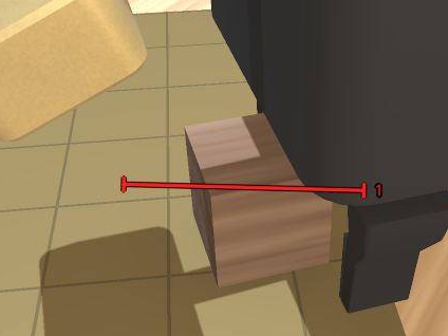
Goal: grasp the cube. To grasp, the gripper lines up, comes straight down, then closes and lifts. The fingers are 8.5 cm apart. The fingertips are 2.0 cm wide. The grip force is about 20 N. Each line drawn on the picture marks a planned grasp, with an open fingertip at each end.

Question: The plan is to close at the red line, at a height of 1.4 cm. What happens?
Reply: It's held firmly, and lifts cleanly.
